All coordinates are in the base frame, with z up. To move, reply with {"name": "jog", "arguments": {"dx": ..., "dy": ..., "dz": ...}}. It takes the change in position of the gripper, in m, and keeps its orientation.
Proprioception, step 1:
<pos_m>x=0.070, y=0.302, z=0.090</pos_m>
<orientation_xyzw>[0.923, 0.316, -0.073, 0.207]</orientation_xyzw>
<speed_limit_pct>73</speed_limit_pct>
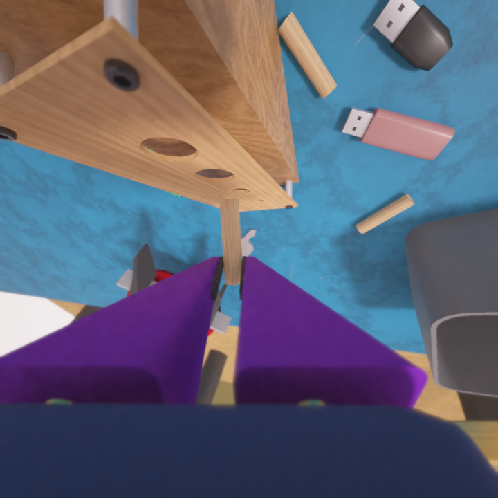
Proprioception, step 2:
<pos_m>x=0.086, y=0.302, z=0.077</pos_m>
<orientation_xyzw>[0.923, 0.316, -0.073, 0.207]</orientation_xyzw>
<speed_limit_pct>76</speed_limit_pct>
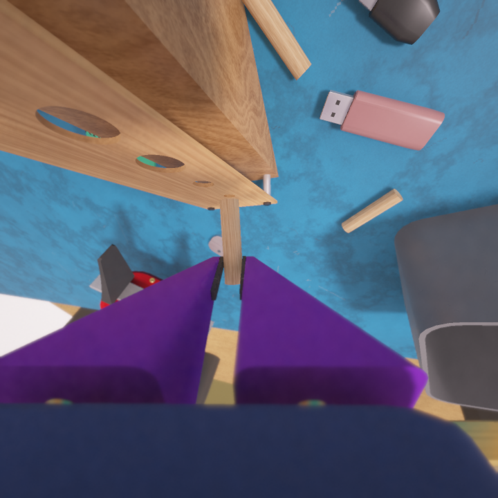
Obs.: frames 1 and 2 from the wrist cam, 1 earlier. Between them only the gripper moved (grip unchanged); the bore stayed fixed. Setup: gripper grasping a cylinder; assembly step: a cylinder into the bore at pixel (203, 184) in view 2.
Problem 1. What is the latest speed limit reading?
76%

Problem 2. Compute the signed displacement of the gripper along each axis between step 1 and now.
x=0.016, y=0.000, z=-0.013

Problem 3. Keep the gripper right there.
{"name": "jog", "arguments": {"dx": 0.000, "dy": 0.000, "dz": 0.000}}
